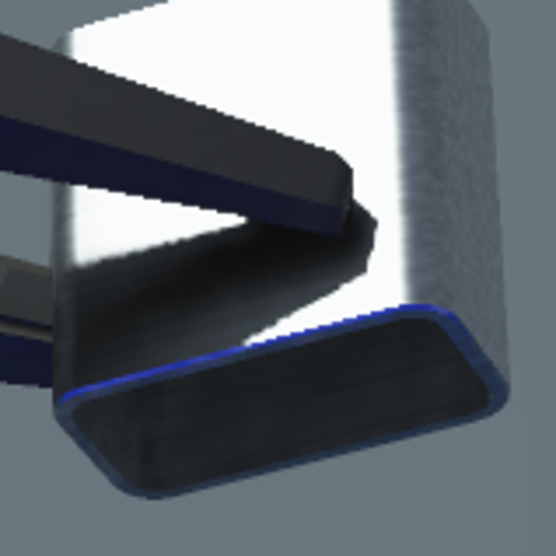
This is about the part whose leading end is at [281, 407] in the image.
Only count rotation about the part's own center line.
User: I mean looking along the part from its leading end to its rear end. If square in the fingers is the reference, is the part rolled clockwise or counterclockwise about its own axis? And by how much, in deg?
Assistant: Counterclockwise, 22°
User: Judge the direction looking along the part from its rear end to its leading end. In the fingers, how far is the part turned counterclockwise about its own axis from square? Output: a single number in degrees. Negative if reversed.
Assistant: -22
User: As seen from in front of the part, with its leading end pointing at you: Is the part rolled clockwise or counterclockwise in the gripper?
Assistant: Counterclockwise
